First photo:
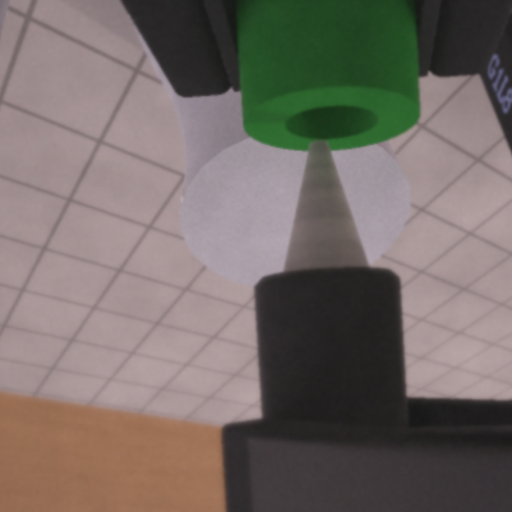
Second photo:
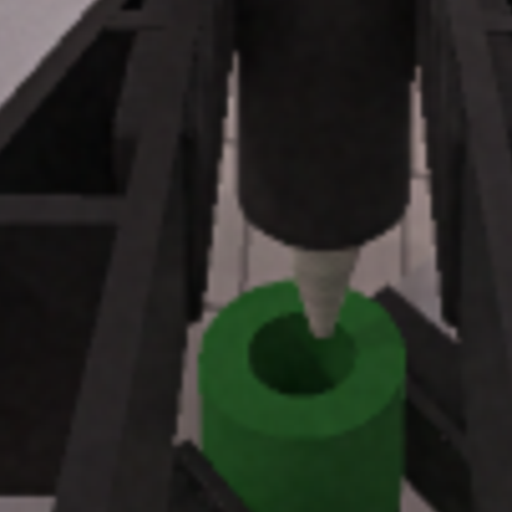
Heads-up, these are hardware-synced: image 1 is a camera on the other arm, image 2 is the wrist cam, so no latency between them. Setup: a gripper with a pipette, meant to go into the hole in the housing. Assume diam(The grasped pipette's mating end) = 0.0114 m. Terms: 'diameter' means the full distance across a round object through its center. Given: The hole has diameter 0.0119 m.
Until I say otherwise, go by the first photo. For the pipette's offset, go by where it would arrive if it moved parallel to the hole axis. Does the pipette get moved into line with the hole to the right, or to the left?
right
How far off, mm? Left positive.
2 mm
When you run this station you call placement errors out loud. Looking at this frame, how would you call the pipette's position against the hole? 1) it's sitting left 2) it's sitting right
1
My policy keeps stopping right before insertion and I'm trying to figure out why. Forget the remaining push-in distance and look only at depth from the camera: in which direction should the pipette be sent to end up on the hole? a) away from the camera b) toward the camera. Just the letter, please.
a
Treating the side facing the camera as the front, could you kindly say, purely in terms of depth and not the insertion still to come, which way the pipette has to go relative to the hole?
Toward the back
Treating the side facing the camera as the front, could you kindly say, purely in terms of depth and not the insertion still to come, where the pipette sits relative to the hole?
In front of it
